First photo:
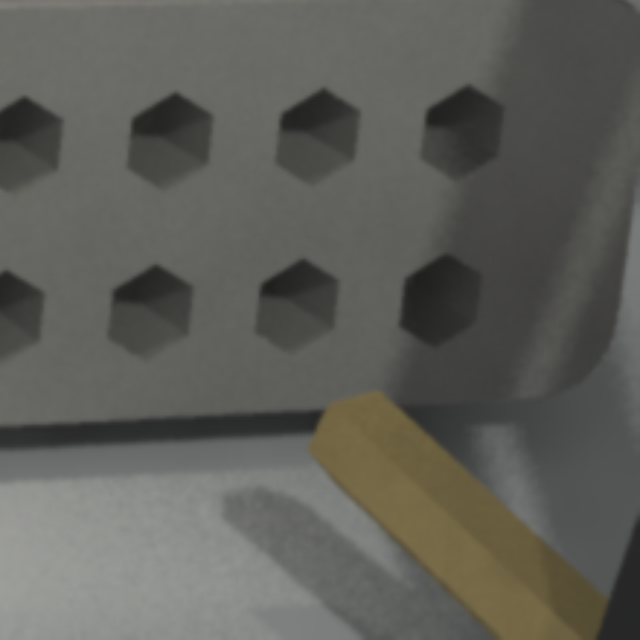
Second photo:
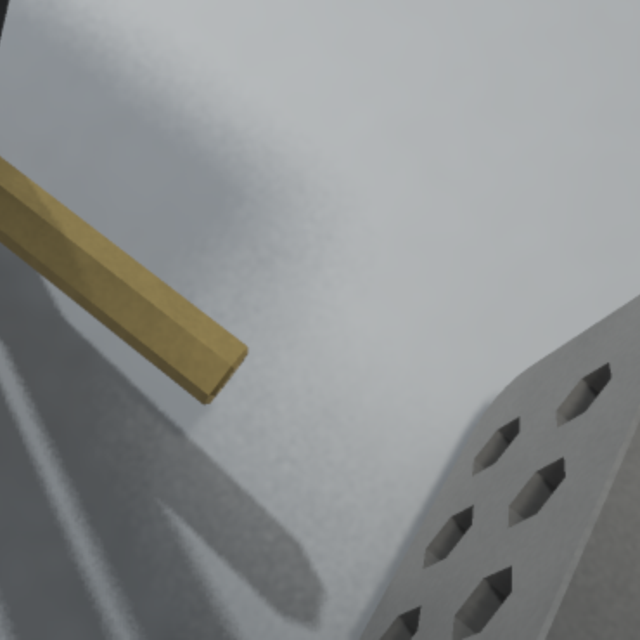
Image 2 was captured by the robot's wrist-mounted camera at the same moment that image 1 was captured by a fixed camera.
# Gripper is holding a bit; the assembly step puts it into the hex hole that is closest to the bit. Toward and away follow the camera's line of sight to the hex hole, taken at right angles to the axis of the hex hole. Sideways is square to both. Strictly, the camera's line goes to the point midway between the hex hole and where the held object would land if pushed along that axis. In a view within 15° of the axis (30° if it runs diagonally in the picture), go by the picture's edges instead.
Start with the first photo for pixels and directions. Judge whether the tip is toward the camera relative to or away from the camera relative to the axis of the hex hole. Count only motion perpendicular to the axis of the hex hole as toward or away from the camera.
Away

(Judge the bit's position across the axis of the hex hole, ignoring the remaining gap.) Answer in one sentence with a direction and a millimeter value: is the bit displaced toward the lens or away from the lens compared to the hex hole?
It is displaced 2 mm away from the lens.

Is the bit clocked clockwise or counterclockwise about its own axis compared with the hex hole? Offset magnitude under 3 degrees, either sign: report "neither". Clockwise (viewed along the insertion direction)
Clockwise

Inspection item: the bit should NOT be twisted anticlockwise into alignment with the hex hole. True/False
False

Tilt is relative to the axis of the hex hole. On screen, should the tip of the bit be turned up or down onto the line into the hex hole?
down

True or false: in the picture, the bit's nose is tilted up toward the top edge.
True

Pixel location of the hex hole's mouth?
(150, 312)

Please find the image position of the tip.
(352, 433)

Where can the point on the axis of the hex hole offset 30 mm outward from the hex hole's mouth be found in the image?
(324, 433)

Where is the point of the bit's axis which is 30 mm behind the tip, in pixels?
(542, 611)

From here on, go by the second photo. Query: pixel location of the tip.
(229, 378)

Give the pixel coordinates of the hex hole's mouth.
(448, 537)

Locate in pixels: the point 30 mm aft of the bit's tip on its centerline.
(38, 228)

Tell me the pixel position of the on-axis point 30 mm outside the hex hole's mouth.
(241, 364)

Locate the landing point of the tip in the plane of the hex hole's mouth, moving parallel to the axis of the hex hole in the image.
(438, 554)

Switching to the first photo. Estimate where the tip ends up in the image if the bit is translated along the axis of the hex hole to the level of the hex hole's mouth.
(176, 313)

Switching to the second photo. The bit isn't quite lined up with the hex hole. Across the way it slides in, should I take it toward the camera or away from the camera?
away

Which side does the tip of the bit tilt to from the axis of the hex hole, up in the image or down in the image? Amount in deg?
Up, 2 degrees
